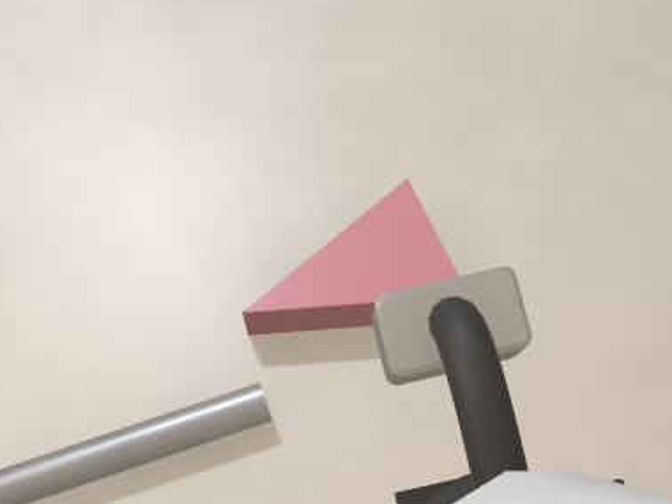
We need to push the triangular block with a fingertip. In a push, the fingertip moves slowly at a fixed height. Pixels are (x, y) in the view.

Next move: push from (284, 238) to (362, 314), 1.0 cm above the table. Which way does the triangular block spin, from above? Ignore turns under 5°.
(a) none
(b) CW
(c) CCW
c
